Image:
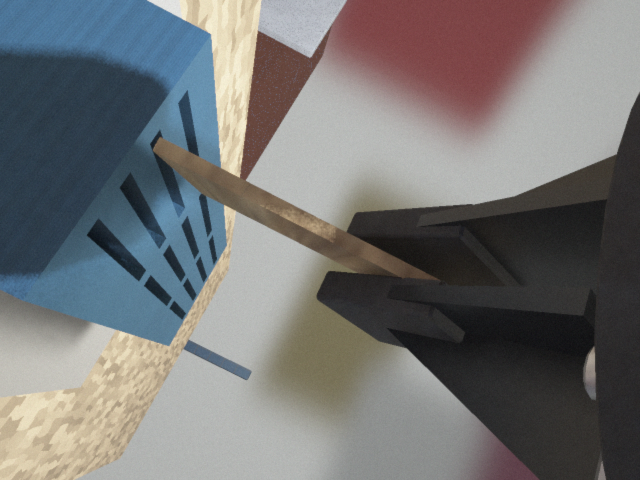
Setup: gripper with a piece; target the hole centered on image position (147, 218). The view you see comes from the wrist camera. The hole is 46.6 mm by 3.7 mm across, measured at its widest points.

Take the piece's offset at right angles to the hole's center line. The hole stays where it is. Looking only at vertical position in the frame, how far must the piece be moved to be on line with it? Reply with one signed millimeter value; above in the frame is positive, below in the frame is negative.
-13.4 mm

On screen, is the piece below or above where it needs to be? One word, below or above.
above

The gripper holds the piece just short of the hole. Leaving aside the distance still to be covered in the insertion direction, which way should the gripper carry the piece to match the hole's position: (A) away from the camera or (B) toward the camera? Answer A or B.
A
